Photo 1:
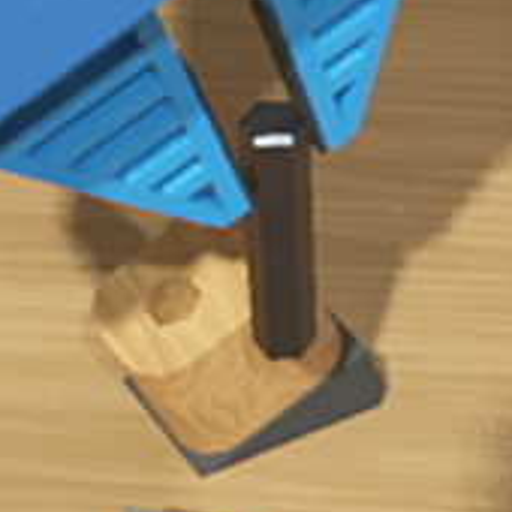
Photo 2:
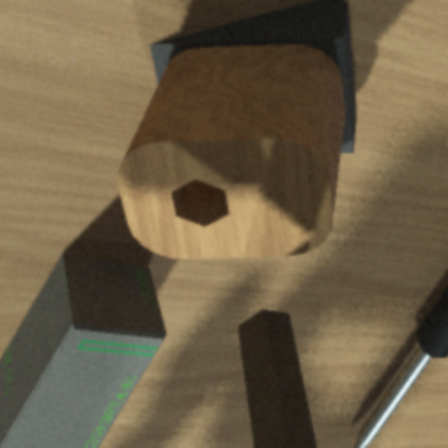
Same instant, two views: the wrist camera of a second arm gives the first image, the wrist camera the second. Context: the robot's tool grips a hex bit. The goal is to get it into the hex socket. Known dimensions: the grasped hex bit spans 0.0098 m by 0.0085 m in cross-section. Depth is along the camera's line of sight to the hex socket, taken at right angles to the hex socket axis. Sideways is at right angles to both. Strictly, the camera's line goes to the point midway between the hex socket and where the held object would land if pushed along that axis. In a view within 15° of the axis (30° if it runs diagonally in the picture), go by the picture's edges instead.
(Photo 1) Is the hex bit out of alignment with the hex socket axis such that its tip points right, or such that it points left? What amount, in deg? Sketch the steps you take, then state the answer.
Tip at (284, 341)
30 mm back along its center line: (276, 197)
If it were straight, that would be at (223, 230)
The difference has a component of 63.5 px right
At about 7.28 px/mm, that's 63.5 / 7.28 = 8.7 mm
Its tail end leans asin(8.7 / 30) = 17° that way, so its tip points left
Final answer: left, 17 deg
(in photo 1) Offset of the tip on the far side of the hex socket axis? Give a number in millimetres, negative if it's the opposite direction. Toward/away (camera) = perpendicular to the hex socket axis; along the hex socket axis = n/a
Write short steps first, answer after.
Photo 1: tip at (284, 341), hex socket at (172, 301)
Photo 2: tip at (264, 327), hex socket at (200, 203)
Let g be the gap along the axis, d the offset away from photo 1's camera, and s the offset to the right in photo 1
s ≈ 11.8 mm
In photo 1 it looks -14.1 mm out along the axis: 0.62 g + 0.78 d - 0.03 s = -14.1
In photo 2 it looks 16.1 mm out along the axis: 0.71 g - 0.69 d - 0.16 s = 16.1
Solving: g = 4.6 mm, d = -21.3 mm
Final answer: -21.3
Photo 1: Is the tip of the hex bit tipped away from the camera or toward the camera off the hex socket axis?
toward
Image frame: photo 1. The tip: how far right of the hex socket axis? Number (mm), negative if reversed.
11.8
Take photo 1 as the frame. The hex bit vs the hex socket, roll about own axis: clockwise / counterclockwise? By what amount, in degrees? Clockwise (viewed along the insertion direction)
clockwise, 2 deg
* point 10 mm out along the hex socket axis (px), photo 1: (151, 267)
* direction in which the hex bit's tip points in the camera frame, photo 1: [0.12, 0.68, 0.72]
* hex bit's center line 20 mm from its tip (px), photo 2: (283, 439)
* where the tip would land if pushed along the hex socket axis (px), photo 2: (268, 304)
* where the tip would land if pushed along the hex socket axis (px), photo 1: (293, 357)
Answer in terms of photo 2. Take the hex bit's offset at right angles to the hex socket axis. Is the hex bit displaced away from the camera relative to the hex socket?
Yes
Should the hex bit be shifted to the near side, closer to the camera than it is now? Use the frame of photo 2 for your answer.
Yes
